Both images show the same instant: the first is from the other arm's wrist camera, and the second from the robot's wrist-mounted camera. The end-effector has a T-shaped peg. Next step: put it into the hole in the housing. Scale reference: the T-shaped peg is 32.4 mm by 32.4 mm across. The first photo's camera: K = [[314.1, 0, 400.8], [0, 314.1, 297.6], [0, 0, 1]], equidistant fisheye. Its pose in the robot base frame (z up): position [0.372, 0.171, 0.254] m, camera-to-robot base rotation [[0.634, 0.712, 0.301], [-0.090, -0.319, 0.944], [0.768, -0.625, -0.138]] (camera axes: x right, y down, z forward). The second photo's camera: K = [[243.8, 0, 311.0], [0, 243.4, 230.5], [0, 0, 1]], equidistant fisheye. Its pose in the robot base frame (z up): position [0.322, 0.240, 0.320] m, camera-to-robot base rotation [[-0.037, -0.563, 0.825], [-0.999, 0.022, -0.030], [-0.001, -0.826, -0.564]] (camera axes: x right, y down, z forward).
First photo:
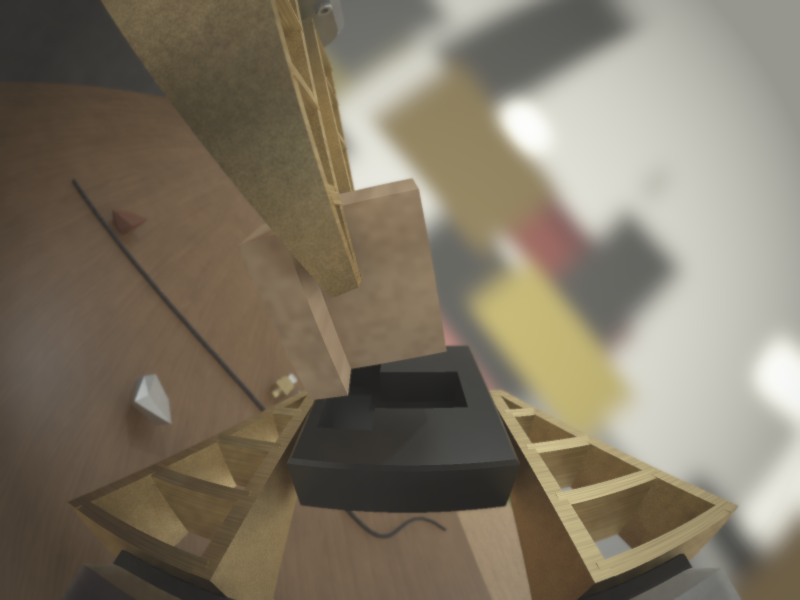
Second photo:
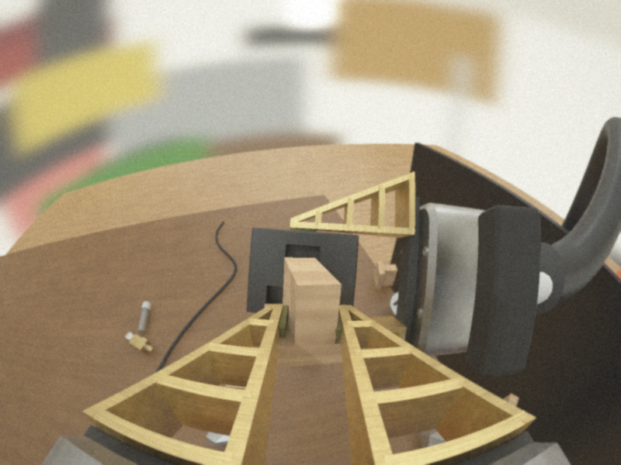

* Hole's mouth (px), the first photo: [396, 388]
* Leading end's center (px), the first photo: [380, 345]
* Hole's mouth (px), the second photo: [300, 278]
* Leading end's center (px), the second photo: [298, 290]
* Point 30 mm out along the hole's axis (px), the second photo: [296, 286]
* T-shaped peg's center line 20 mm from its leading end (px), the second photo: [306, 307]
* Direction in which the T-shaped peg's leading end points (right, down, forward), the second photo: [-0.21, -0.12, 0.97]
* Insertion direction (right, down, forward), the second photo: [0.02, 0.09, 1.00]
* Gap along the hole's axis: 13.3 mm
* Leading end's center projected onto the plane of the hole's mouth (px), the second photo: [300, 286]
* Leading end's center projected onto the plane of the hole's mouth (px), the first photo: [381, 388]
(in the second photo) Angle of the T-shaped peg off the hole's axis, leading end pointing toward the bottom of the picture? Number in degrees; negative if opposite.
-12.3
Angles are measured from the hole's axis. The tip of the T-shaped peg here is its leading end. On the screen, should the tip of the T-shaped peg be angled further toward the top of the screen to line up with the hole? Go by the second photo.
No
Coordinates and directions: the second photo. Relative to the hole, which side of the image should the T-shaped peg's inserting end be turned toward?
Right
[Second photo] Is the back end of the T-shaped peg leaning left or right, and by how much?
Right, 13.2°
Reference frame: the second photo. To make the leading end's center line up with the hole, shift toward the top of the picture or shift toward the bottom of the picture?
Up
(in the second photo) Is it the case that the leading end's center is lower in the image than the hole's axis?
Yes
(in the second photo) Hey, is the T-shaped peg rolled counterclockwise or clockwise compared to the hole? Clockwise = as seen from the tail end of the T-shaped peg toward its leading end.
Counterclockwise
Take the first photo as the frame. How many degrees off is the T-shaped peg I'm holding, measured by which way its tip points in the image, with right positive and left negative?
12.0°
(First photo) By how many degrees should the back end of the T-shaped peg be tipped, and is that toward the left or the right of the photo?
12.0°, toward the right.
